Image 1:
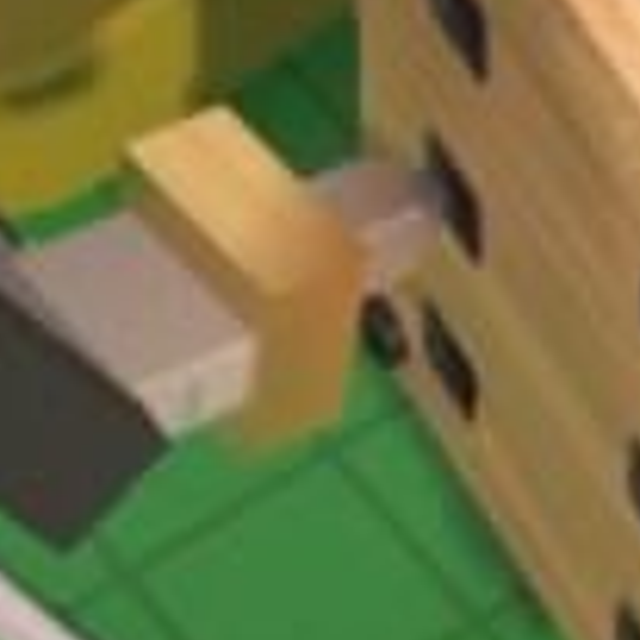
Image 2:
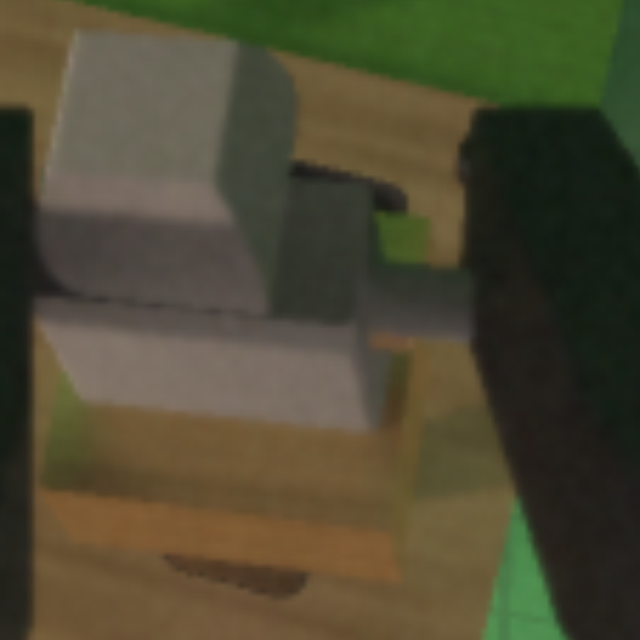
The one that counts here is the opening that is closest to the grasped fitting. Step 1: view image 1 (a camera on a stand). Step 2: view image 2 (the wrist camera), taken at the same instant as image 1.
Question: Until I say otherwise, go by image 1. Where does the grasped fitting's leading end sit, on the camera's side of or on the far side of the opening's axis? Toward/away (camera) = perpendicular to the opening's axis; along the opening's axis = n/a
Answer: Far side
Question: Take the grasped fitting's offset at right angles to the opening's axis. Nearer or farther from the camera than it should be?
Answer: farther
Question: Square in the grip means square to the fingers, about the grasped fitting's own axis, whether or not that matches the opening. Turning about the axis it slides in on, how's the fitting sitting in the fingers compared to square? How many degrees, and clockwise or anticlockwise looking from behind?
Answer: 11 degrees clockwise
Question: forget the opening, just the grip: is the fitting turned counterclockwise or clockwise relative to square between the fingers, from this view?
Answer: clockwise
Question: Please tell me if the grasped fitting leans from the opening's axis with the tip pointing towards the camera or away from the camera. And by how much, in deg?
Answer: Away, 15 degrees
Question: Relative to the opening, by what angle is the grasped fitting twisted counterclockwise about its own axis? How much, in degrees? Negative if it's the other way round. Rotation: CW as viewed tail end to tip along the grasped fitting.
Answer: 5
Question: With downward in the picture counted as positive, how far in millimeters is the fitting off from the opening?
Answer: -0.7 mm
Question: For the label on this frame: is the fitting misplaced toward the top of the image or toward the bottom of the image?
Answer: Top
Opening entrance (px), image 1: (453, 197)
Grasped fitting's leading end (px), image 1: (431, 196)
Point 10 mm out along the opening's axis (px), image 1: (339, 247)
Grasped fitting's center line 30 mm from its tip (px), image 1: (119, 334)
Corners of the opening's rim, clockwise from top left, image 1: (427, 124), (480, 204), (479, 270), (426, 191)
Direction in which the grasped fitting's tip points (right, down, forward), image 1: [0.78, -0.35, 0.51]
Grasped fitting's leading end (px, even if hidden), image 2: (288, 494)
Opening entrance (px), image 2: (245, 518)
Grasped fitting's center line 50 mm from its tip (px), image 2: (155, 136)
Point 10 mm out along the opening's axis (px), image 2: (257, 437)
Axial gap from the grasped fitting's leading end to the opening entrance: 0.7 mm
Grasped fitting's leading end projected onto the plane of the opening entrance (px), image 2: (287, 499)
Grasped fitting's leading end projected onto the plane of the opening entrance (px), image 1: (439, 193)
